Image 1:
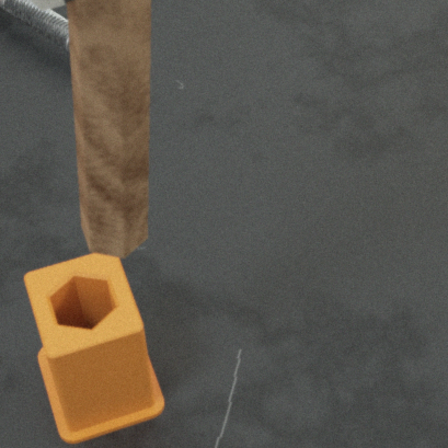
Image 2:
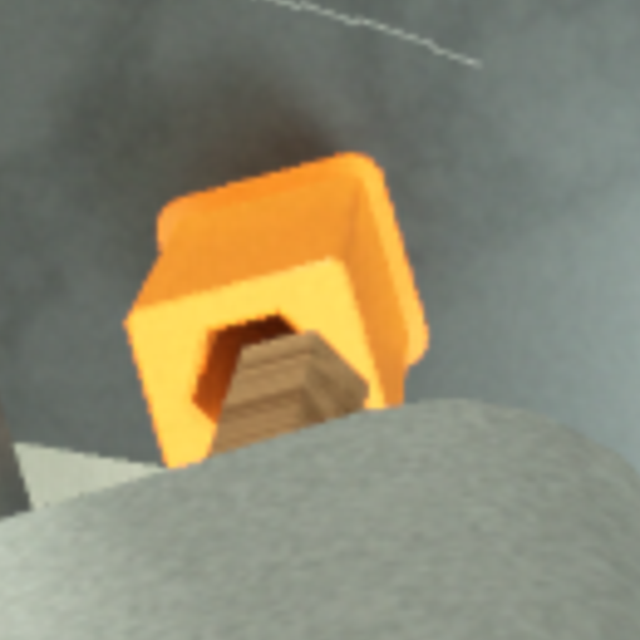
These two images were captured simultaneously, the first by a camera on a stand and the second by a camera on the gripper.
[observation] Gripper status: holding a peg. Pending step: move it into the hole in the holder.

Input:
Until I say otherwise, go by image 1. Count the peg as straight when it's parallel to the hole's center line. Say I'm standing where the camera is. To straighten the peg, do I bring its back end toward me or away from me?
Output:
Away
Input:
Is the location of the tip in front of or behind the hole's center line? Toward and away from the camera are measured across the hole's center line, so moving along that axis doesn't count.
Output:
In front
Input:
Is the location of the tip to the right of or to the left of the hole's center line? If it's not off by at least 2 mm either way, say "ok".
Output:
Right
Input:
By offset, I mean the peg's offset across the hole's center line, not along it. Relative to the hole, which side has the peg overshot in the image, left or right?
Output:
Right
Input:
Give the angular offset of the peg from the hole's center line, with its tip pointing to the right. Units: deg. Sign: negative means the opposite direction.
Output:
-5
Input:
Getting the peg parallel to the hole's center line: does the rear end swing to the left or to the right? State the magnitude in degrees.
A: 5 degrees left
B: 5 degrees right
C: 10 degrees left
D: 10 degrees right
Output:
A
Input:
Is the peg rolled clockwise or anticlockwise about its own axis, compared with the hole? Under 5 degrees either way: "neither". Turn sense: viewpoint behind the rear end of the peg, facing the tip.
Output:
neither
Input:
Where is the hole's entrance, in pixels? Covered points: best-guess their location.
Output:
(82, 300)
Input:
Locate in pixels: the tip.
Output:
(114, 233)
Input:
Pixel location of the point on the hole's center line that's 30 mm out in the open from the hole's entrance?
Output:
(61, 207)
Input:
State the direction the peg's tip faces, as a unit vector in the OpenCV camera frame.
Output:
[-0.08, 0.62, 0.78]
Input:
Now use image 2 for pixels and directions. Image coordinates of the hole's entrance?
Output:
(260, 386)
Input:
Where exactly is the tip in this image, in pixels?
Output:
(297, 401)
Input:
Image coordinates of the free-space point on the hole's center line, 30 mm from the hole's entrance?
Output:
(221, 520)
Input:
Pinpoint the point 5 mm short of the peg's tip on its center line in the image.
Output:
(293, 419)
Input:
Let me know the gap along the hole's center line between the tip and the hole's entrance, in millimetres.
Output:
29.4 mm
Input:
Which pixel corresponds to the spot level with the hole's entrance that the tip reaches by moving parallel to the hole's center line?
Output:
(324, 287)
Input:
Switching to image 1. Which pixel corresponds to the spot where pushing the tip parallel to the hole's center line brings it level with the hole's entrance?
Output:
(129, 322)
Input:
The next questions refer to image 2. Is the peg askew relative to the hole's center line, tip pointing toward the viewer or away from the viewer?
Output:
Away
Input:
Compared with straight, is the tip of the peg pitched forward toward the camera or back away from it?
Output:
The tip is pitched back away from the camera.
